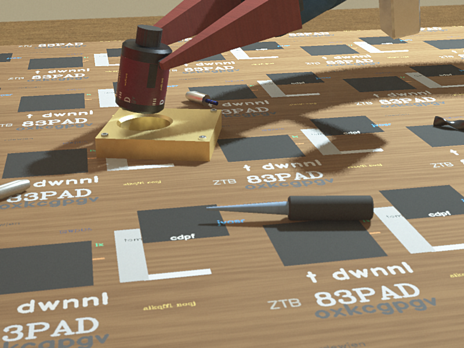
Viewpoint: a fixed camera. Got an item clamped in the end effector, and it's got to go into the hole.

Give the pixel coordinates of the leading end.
[139, 107]

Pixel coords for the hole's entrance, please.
[144, 121]

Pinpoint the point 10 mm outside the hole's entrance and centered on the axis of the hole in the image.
[144, 109]

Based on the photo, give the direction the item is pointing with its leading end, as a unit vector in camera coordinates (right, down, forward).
[-0.17, 0.92, 0.34]

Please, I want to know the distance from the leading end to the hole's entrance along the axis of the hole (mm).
12.5

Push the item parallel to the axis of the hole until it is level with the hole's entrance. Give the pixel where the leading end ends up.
[140, 123]

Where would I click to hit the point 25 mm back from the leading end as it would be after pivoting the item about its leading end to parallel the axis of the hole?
[137, 73]

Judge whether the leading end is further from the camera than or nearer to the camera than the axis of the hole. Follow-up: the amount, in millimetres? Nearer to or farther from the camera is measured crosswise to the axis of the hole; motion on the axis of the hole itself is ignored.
Can't tell exactly from this view: somewhere between 11.0 mm nearer and 0.0 mm. A closer look or another angle would help.

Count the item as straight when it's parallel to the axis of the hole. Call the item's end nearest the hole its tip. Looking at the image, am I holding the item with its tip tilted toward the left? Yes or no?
Yes

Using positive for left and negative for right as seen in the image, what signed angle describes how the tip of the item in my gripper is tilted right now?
10.2°

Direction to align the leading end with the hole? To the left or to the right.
right

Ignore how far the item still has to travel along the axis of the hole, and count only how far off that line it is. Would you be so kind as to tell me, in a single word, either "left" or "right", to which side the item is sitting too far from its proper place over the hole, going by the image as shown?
left
